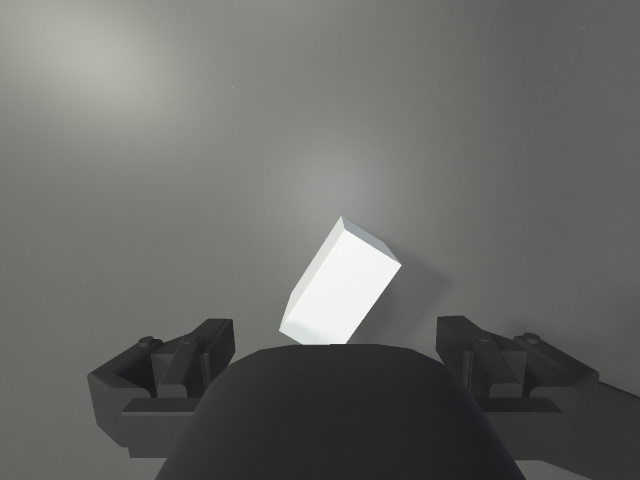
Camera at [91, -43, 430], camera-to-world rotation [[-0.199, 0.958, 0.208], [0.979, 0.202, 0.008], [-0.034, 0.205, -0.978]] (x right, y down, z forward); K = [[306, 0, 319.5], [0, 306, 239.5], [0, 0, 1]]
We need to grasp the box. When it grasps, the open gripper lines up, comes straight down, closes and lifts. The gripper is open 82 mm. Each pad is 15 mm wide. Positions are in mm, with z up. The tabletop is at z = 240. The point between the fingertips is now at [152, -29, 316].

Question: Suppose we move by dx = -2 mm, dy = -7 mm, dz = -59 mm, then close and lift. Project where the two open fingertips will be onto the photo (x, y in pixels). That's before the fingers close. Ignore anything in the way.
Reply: [253, 278] and [390, 276]

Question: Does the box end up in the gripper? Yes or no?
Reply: Yes

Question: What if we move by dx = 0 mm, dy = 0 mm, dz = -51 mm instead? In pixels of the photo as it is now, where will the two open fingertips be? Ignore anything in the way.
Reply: [261, 290] and [405, 287]
